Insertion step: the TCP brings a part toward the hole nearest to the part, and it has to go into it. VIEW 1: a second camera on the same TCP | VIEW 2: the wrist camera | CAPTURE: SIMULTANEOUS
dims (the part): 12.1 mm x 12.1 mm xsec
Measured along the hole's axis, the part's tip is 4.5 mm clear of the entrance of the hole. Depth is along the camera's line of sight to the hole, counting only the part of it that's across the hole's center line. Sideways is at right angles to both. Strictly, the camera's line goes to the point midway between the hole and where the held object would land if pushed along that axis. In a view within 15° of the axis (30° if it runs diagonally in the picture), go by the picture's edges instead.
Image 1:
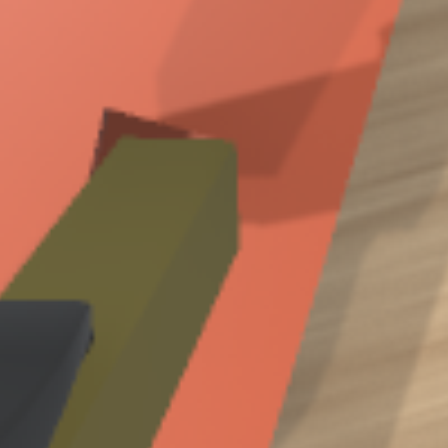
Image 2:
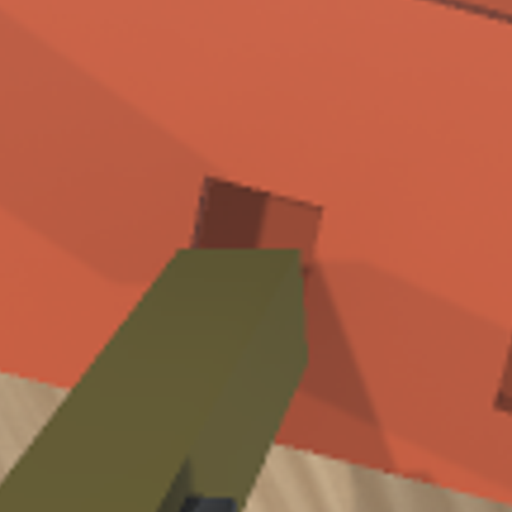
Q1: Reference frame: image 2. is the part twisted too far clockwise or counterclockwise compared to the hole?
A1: counterclockwise
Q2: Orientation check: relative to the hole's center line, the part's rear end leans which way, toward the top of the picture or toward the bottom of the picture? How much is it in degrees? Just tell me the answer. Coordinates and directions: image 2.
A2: up, 1°
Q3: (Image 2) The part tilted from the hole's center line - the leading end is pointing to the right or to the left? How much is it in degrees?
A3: left, 2°
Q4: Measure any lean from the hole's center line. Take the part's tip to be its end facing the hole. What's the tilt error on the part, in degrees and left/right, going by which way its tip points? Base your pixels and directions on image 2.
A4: 2° left
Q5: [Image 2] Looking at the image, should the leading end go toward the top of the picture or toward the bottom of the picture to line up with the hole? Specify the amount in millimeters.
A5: up, 4 mm
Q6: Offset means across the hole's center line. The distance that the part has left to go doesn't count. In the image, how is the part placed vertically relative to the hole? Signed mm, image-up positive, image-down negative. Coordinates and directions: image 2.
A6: -4 mm
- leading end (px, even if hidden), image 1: (182, 191)
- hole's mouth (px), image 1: (148, 174)
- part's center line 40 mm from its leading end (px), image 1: (88, 350)
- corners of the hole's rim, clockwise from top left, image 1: (104, 106), (217, 138), (191, 239), (81, 209)
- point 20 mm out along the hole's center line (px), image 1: (110, 246)
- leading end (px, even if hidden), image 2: (245, 304)
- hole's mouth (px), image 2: (252, 247)
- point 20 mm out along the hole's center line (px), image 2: (205, 319)
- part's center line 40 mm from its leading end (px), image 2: (146, 474)
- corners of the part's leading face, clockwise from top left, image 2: (186, 252), (295, 251), (303, 354), (196, 355)
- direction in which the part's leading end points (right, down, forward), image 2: [0.01, -0.35, 0.94]
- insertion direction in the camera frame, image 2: [0.04, -0.38, 0.93]
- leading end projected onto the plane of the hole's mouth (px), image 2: (255, 288)
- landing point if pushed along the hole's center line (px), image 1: (189, 176)
